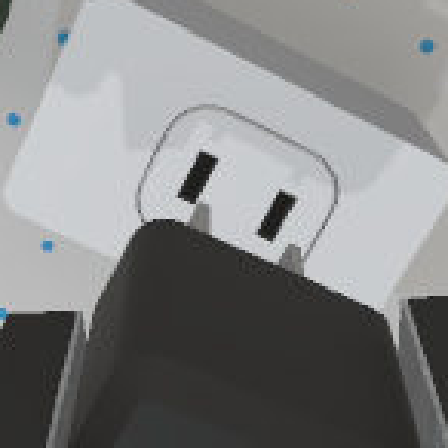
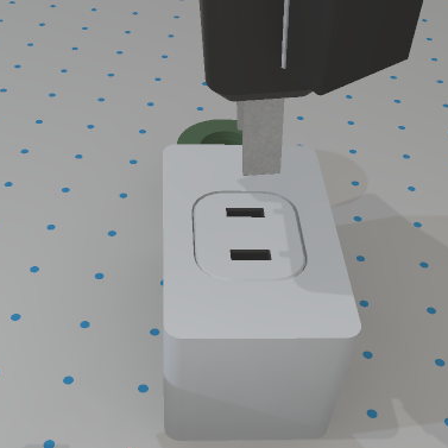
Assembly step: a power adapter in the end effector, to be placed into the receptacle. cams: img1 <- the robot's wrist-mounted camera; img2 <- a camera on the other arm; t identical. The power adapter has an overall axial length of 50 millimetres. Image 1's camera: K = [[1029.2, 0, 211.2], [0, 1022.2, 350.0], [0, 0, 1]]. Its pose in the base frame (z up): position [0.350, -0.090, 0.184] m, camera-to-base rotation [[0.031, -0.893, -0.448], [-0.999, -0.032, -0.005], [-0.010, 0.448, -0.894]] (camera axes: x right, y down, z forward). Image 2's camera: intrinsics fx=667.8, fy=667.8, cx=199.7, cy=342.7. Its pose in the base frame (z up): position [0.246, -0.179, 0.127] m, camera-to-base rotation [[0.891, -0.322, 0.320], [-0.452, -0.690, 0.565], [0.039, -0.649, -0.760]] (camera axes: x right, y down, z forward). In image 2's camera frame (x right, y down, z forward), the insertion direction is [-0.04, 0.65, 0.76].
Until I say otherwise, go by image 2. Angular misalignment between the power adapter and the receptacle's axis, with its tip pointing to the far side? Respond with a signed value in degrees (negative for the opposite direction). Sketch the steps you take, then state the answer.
If it were straight, the power adapter would be seen about 57° from end-on
It's seen about 53° from end-on
Its tail end leans 57 - 53 = 4° to the near side, so its tip points to the far side
So: +4
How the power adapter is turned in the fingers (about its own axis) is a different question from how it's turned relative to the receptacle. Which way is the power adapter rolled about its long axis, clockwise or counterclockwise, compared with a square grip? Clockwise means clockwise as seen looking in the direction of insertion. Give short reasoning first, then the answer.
Across its tip, its midline runs from (239, 151) to (275, 148)
Square in the fingers, that would run from (242, 156) to (272, 143)
So it's rolled about 29° clockwise
So: clockwise
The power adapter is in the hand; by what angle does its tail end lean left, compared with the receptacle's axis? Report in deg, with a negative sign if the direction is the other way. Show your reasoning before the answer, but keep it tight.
Tip at (257, 150)
20 mm back along its center line: (259, 39)
If it were straight, that would be at (271, 35)
The difference has a component of 11.1 px left
At about 6.6 px/mm, that's 11.1 / 6.6 = 1.7 mm
Its tail end leans asin(1.7 / 20) = 5° that way, so its tip points right
So: +5
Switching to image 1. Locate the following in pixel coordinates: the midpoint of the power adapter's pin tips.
(238, 243)
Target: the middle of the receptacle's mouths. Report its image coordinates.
(237, 197)
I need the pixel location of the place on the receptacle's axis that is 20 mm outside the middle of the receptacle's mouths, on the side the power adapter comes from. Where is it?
(239, 247)
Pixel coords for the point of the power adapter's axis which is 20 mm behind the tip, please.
(241, 324)
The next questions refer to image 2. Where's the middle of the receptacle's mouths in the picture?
(247, 233)
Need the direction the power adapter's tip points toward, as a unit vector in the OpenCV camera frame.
[0.05, 0.61, 0.79]
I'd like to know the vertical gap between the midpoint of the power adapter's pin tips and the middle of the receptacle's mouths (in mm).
18.7 mm
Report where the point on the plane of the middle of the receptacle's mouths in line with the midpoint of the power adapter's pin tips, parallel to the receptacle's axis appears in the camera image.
(247, 233)
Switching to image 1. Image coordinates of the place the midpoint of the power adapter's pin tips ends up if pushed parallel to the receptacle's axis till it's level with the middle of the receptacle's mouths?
(237, 197)
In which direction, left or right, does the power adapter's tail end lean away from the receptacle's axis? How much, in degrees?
0°
